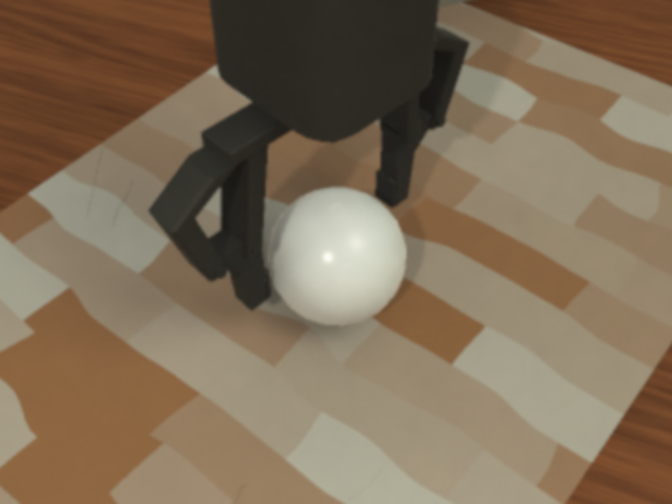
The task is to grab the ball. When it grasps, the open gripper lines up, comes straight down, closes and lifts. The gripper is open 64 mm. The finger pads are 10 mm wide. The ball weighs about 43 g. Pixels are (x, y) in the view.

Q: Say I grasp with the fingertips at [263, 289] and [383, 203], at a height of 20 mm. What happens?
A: It's held firmly, and lifts cleanly.
